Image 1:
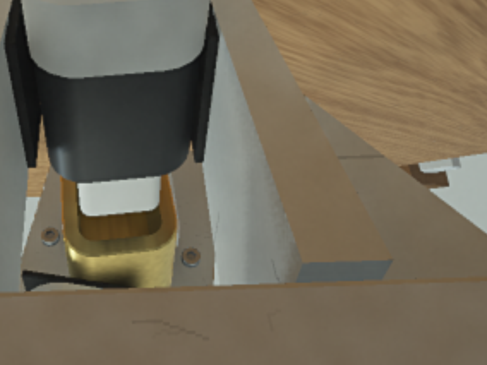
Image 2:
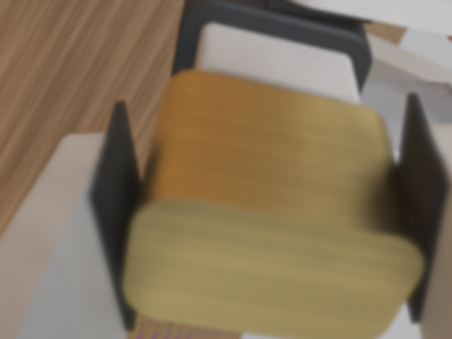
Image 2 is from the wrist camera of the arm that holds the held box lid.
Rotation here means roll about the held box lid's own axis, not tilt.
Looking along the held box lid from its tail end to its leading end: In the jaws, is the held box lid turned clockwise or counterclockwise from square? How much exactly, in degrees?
15.6° clockwise
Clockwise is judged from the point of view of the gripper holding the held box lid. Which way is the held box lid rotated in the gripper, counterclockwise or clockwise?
clockwise
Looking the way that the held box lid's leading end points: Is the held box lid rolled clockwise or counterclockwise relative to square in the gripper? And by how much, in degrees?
15.6° clockwise
